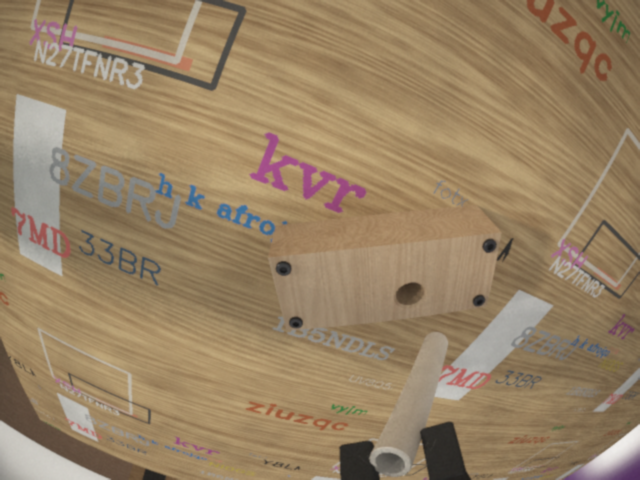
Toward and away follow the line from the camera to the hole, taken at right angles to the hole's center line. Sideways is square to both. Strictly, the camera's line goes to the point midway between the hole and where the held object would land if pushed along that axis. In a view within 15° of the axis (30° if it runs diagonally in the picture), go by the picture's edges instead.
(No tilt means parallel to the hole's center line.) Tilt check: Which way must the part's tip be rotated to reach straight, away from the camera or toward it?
The tip must be rotated 31° toward the camera.
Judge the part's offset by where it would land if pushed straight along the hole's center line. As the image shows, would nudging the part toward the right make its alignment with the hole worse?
Yes
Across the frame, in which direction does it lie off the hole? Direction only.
right
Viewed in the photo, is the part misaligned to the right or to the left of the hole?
Right
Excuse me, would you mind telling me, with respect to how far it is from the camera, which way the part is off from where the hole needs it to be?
Too far from the camera
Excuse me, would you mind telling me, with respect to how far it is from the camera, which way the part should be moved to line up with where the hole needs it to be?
Nearer the camera
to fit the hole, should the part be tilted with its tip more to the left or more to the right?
left
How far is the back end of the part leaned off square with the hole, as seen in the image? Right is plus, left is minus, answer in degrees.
-15°
